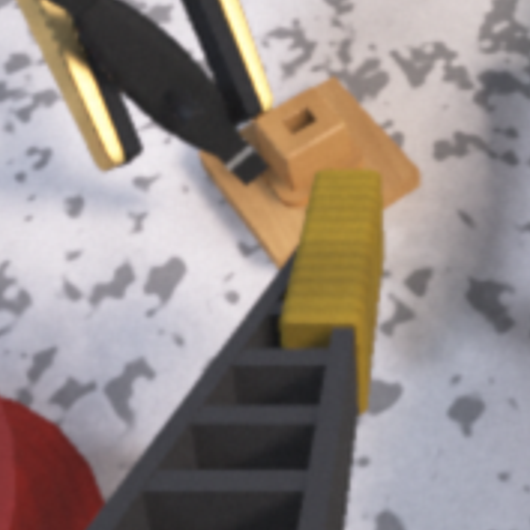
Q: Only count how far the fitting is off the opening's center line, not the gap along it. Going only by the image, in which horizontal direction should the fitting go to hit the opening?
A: Rightward

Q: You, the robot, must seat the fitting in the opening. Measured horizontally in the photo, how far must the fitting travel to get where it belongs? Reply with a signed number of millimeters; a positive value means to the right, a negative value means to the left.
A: +8.4 mm

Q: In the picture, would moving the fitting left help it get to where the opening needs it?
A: No

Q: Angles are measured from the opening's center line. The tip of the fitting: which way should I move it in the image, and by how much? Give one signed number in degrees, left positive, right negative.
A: 17.7°

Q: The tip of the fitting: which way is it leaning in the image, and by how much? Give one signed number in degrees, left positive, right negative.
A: -17.7°

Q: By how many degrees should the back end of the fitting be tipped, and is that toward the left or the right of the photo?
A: 17.7°, toward the right.

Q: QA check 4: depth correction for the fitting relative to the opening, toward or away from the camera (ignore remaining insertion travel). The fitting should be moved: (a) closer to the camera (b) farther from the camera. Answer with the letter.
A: b

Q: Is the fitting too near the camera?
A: Yes

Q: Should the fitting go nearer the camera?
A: No
